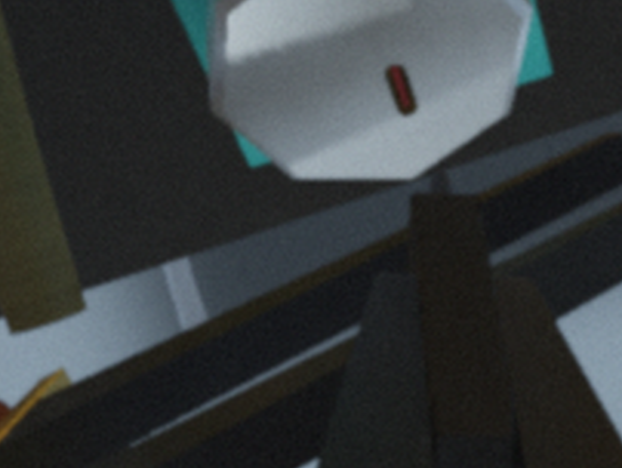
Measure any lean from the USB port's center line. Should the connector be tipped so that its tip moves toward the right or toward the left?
Its tip should move toward the left.
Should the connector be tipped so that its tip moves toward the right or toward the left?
Its tip should move toward the left.
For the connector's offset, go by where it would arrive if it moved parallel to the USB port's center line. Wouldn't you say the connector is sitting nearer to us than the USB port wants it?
No
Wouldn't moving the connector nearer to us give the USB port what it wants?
Yes
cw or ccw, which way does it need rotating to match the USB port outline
ccw
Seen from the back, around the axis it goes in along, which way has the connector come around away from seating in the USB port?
Clockwise
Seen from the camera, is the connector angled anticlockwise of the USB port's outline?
No
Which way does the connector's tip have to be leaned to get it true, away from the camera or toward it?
Toward
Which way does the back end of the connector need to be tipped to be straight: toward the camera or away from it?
The back end needs to be tipped away from the camera.
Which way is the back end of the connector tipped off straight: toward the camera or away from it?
The back end is tipped toward the camera.
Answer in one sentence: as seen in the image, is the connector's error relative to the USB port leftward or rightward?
Its error is rightward.
